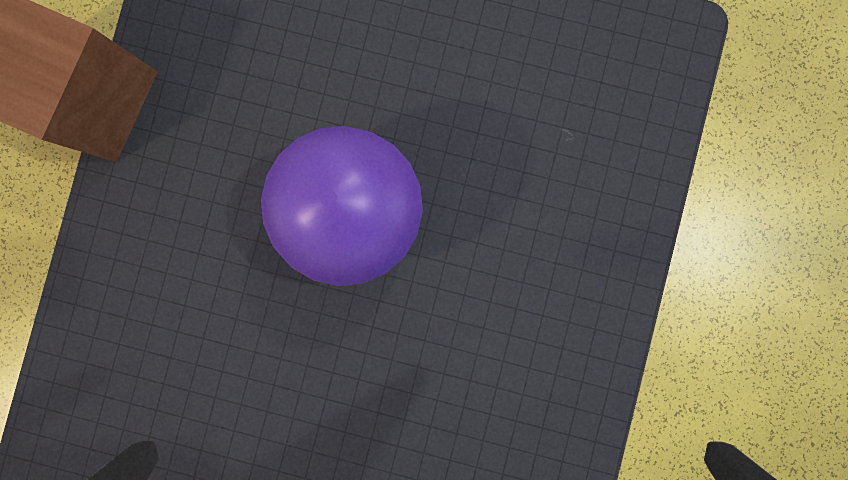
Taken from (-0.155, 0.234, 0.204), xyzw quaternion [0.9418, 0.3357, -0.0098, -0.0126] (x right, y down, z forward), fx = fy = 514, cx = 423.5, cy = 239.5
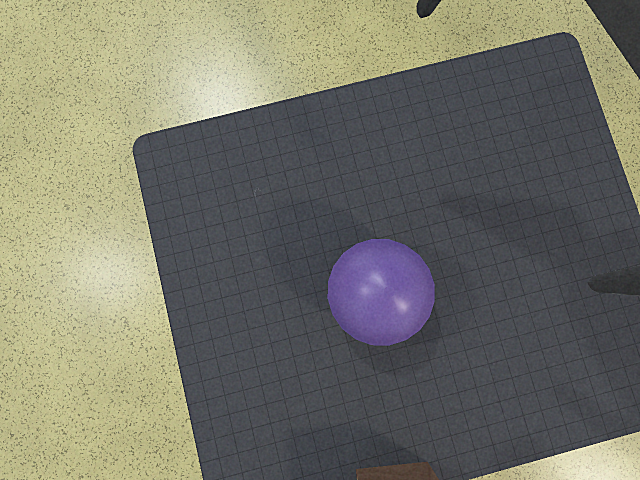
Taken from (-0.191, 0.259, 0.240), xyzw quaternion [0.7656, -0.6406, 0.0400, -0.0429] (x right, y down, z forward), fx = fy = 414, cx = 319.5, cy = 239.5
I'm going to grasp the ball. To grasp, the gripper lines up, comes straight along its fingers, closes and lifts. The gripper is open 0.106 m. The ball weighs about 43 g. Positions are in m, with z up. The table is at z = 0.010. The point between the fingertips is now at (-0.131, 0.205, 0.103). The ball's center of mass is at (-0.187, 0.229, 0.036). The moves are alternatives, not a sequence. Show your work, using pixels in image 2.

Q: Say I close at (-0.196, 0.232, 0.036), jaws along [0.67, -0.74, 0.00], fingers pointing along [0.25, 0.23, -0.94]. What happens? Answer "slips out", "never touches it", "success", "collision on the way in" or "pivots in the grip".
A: Open fingertips: (277, 368) and (460, 252)
Their height above the table: 0.026 m
Way in: clear.
The fingers overlap it by 0.024 m from their tips.
Width at the pads: 0.050 m
Once gripped, the pads press on it about 10° from head-on.
Weight: about 43 g
Center of mass: (380, 291)
The pads can hold that.
Answer: success

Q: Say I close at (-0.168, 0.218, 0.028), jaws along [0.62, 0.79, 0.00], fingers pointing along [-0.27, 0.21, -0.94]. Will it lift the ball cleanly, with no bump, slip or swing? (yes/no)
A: Open fingertips: (335, 184) and (477, 338)
Their height above the table: 0.018 m
Way in: clear.
The fingers overlap it by 0.017 m from their tips.
They only catch its edge, so the first finger pushes it aside.
Answer: no

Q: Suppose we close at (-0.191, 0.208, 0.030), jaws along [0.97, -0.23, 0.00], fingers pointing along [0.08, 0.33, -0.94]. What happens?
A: Open fingertips: (377, 409) and (456, 212)
Their height above the table: 0.020 m
Way in: clear.
The fingers overlap it by 0.015 m from their tips.
They meet a corner or a slope.
That's too steep for friction to hold.
Answer: It slips out as the fingers close.

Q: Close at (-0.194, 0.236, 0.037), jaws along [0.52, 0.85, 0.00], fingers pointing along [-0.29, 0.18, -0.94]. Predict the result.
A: Open fingertips: (281, 231) and (447, 378)
Their height above the table: 0.027 m
Way in: clear.
The fingers overlap it by 0.027 m from their tips.
Width at the pads: 0.048 m
Once gripped, the pads press on it about 20° from head-on.
Weight: about 43 g
Center of mass: (380, 291)
The pads can hold that.
Answer: It's held firmly, and lifts cleanly.

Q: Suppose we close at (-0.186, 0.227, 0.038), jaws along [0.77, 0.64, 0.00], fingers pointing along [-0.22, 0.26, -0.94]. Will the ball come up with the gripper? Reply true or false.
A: Open fingertips: (330, 196) and (441, 389)
Their height above the table: 0.028 m
Way in: clear.
The fingers overlap it by 0.023 m from their tips.
Width at the pads: 0.050 m
Once gripped, the pads press on it about 10° from head-on.
Weight: about 43 g
Center of mass: (380, 291)
The pads can hold that.
Answer: true
